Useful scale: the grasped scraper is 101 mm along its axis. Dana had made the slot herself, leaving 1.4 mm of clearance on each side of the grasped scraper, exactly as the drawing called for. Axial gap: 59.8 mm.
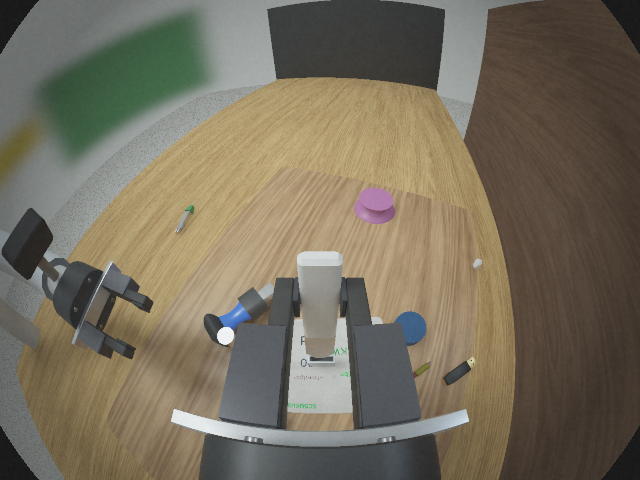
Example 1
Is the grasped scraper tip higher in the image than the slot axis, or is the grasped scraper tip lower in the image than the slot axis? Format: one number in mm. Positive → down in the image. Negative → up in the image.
9.1
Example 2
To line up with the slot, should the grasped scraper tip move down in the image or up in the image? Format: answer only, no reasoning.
Up
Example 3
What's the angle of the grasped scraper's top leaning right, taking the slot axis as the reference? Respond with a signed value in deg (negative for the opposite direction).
3
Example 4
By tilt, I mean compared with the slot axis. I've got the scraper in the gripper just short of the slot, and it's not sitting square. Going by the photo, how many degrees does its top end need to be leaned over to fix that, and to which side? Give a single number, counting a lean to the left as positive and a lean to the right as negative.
3°
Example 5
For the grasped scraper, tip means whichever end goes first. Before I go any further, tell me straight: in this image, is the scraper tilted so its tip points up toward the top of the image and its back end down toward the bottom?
No
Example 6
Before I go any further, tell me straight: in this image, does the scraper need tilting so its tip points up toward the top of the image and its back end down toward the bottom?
Yes
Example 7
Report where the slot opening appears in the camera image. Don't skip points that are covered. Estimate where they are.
(321, 358)
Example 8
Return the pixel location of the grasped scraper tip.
(320, 357)
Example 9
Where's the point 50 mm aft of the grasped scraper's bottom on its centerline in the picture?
(320, 322)
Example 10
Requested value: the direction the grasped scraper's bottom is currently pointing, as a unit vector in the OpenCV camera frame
[0.00, 0.80, 0.60]
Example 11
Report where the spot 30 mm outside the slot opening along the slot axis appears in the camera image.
(319, 353)
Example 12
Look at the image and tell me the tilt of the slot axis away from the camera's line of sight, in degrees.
10°
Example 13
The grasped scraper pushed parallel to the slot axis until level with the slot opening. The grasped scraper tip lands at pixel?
(323, 367)
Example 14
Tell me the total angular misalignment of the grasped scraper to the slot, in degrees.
14°
